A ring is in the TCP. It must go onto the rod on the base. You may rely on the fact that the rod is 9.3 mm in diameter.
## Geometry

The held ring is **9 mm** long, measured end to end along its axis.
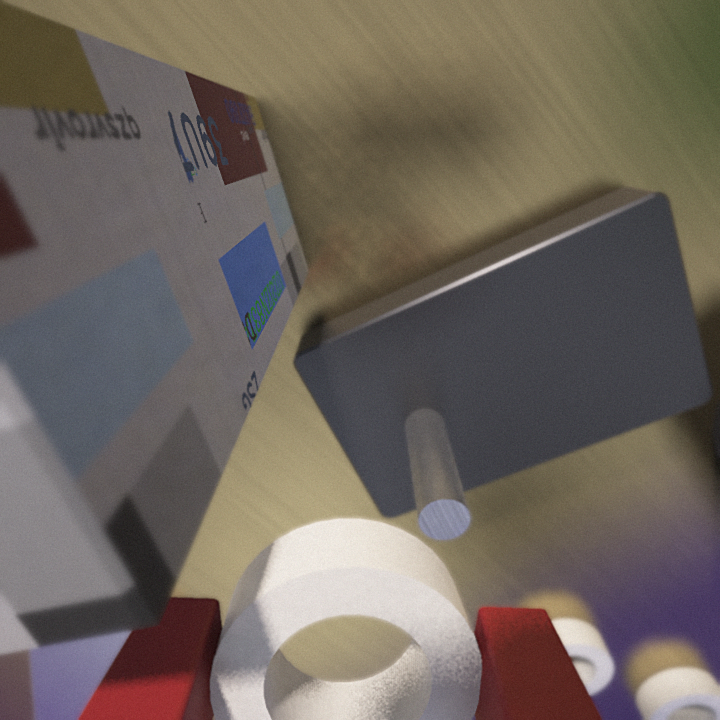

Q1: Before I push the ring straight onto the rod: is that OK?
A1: Not yet. Swing the ring's tail end 5 degrees to the left and 11 degrees further from the camera, pivoting on its leading end. Shift the ring 15 mm to the right and 11 mm further from the camera. Then slide it straight on.
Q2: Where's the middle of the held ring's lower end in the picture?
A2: (345, 622)
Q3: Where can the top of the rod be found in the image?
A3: (444, 520)
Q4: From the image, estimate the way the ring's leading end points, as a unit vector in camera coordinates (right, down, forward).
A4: [-0.06, -0.22, 0.97]
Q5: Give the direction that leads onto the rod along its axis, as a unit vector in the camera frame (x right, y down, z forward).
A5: [0.01, -0.40, 0.92]
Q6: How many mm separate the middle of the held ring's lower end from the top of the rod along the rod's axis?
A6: 29 mm
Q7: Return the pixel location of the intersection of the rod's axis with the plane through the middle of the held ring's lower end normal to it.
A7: (477, 676)
